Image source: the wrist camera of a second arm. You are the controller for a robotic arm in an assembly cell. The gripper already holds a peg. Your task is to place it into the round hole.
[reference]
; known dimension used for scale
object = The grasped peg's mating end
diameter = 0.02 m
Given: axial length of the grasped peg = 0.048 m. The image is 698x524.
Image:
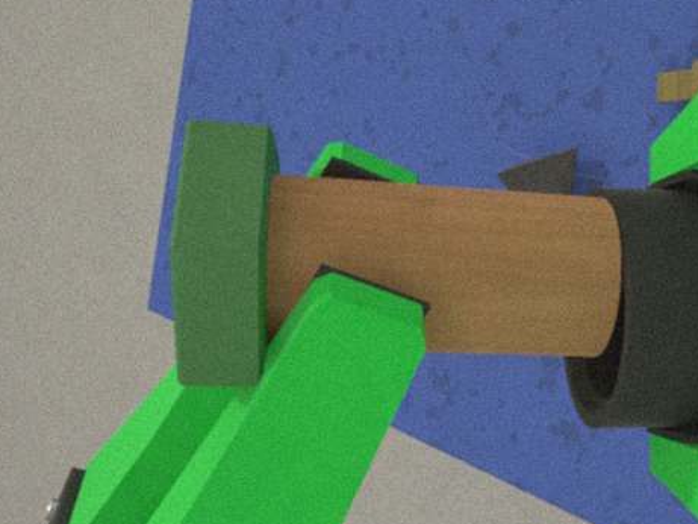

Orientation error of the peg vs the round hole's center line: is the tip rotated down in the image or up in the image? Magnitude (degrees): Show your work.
Tip at [596, 277]
30 mm back along its center line: [352, 265]
If it were straight, that would be at [352, 273]
The difference has a component of 8.2 px up in the image
At about 8.5 px/mm, that's 8.2 / 8.5 = 1.0 mm
Its back end leans asin(1.0 / 30) = 2° that way, so its tip points down in the image
=> down, 2°

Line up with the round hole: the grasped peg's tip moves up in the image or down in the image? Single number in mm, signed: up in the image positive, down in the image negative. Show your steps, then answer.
Tip at [596, 277], round hole at [590, 308]
Gap along the axis ≈ 0.5 mm
Pushed straight in, it lands at [599, 277]
Its miss has a component of 30.9 px up in the image
Scale that way ≈ 7.78 px/mm
Offset = 30.9 / 7.78 = 4.0 mm
=> -4.0

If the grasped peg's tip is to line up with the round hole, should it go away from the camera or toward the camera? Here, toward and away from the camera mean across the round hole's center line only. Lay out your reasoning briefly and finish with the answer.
Tip at [596, 277], round hole at [590, 308]
Gap along the axis ≈ 0.5 mm
Pushed straight in, it lands at [599, 277]
Its miss has a component of 8.3 px toward the camera
Scale that way ≈ 2.26 px/mm
Offset = 8.3 / 2.26 = 3.7 mm
=> away

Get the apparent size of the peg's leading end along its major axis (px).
158 px

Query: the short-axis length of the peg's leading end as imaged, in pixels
45 px

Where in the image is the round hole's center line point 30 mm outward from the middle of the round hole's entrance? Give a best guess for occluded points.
[355, 307]

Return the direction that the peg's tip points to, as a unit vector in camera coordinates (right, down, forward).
[0.97, 0.03, 0.26]

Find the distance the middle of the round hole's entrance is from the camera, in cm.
11.8 cm

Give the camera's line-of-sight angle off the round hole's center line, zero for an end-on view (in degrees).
73°

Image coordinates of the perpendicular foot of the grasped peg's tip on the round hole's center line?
[587, 308]
